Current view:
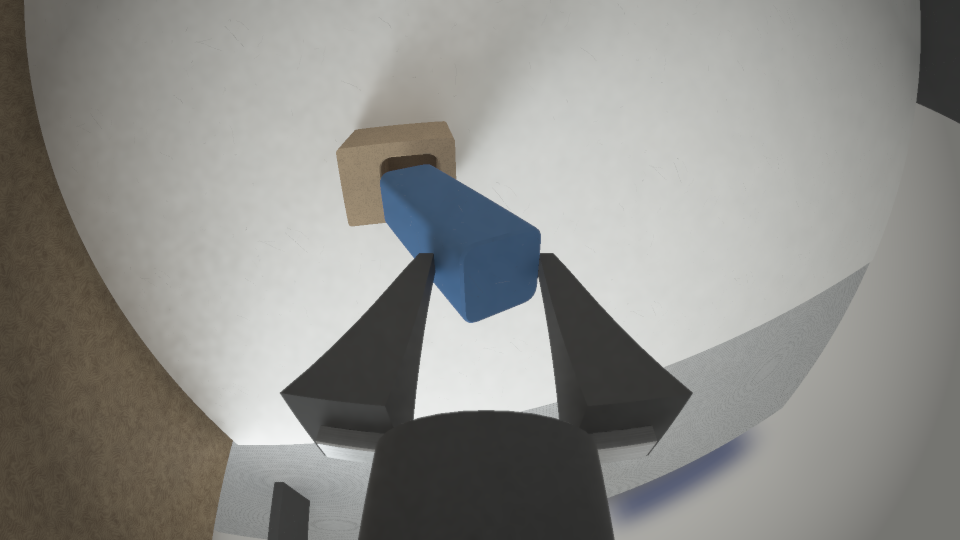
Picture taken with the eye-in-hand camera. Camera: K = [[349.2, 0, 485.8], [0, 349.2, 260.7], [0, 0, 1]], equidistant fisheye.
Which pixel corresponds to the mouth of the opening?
(411, 183)
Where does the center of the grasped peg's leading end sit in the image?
(409, 195)
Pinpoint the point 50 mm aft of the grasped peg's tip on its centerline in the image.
(439, 221)
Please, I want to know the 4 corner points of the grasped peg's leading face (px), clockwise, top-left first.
(380, 174), (432, 164), (436, 213), (387, 226)
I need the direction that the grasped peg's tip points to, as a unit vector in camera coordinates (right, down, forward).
[-0.52, -0.45, 0.73]
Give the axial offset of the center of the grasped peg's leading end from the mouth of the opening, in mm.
13.4 mm
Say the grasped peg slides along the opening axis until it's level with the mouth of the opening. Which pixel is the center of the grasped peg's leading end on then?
(409, 188)
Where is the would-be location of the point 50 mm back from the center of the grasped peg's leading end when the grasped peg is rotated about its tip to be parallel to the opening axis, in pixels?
(408, 228)
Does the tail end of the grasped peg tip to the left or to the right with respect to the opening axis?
Right
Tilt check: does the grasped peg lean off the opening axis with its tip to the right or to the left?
Left
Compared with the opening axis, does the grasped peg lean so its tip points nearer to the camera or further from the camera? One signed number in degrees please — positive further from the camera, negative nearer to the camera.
3.7
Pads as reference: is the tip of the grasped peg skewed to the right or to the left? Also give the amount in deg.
Left, 31.0°
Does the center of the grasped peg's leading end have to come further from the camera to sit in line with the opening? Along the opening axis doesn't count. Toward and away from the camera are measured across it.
No
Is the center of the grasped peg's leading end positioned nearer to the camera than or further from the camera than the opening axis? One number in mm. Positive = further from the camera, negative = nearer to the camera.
3.6
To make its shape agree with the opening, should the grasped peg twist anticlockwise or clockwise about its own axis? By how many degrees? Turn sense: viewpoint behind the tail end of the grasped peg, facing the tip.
0.0°
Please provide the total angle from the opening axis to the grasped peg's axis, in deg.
20.6°
